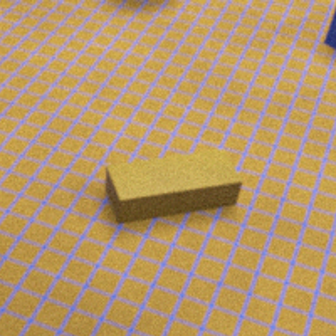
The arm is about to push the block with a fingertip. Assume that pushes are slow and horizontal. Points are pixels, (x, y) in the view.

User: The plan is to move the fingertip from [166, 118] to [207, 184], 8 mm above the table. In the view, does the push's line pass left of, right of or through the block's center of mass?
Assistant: Right of it

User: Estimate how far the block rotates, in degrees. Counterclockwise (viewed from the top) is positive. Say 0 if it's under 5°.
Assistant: -34
